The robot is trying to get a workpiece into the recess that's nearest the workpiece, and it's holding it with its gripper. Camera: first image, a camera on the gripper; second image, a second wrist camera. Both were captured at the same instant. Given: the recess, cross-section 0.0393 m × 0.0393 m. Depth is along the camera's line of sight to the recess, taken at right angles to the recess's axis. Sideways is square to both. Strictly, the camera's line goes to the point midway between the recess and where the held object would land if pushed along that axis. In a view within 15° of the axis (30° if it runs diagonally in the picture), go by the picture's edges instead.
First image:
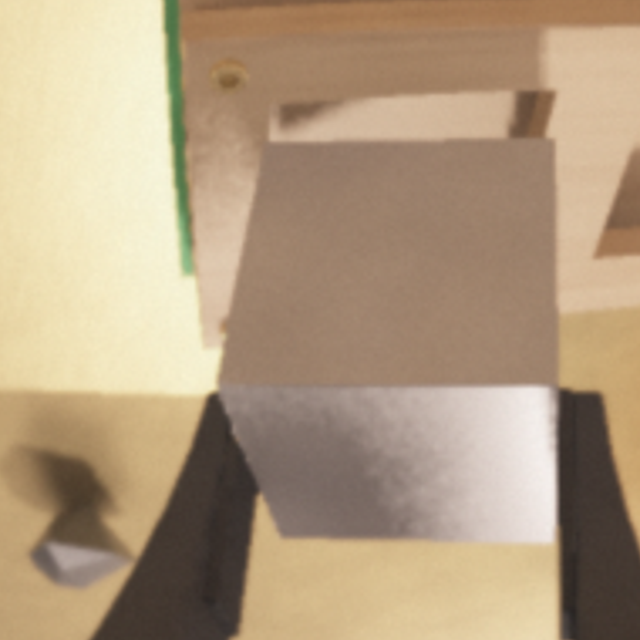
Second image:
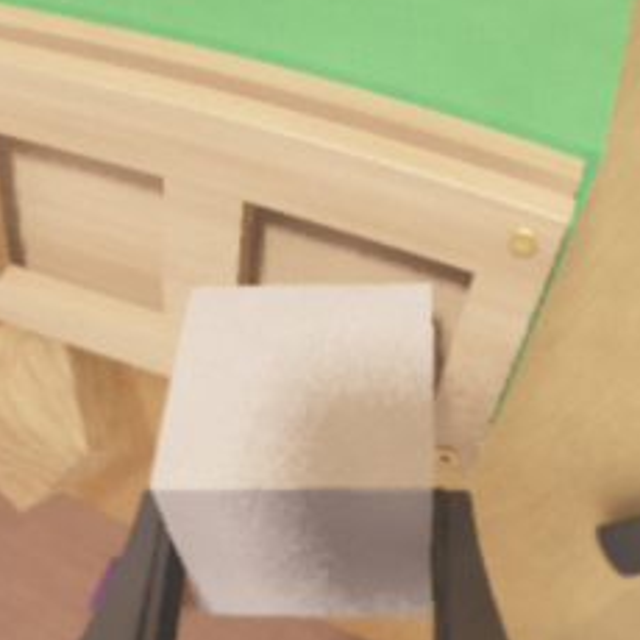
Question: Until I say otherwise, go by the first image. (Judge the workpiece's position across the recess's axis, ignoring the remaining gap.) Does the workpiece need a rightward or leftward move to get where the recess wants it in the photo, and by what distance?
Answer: Leftward, 1.0 mm
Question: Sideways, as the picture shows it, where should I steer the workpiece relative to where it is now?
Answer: Further left
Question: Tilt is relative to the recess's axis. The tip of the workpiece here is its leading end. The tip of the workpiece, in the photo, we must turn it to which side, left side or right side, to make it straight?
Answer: left
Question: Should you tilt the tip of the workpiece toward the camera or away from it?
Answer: toward
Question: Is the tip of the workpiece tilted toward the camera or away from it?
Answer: away
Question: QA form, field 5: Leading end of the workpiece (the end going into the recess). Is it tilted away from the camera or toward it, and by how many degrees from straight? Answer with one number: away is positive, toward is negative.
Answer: 4.8°
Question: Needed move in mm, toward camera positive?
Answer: -1.7 mm
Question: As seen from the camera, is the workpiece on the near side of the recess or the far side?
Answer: near
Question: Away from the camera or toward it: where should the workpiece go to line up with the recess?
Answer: Away from it
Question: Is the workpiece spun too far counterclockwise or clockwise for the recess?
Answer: Counterclockwise
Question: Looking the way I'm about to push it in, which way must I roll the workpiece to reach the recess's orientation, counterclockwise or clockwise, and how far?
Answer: Clockwise, 10.9°.
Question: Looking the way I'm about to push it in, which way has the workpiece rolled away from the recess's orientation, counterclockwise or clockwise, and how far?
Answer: Counterclockwise, 10.9°.
